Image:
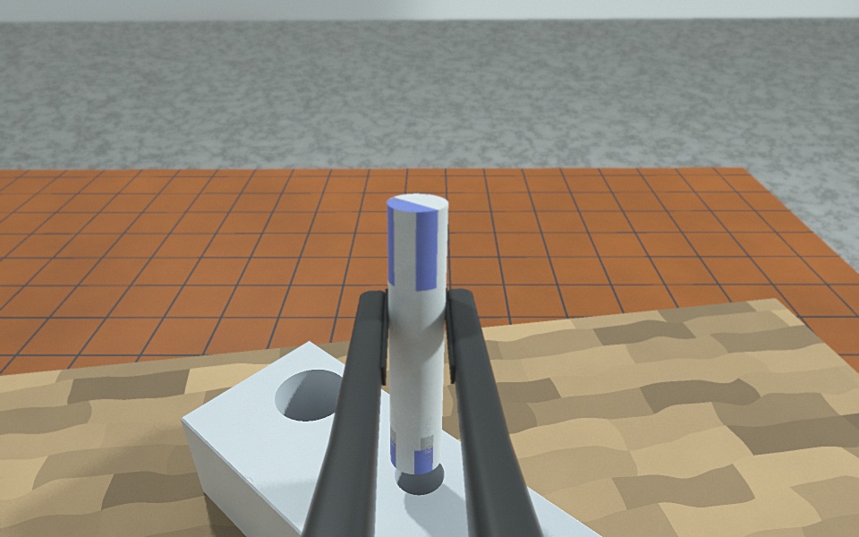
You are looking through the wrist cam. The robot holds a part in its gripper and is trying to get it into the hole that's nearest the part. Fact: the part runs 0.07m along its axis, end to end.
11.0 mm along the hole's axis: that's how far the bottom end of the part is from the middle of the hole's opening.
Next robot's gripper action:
Swing the part's back end 9 deg nearer to the camera, pivoting on its bottom. Move the part 1 mm to the right and 3 mm further from the camera. Then guide it straight in.

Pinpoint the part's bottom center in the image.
(415, 456)

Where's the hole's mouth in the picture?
(419, 474)

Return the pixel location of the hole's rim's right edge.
(444, 473)

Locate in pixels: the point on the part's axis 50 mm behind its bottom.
(417, 284)

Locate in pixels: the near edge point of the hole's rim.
(420, 495)

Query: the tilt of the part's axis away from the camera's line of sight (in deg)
50 deg

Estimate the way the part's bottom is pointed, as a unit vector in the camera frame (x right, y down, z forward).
[-0.01, 0.92, 0.39]

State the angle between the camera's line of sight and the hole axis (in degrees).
39 deg

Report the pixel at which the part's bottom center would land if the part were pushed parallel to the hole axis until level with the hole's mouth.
(416, 483)

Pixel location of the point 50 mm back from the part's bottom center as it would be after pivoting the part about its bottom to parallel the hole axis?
(411, 302)
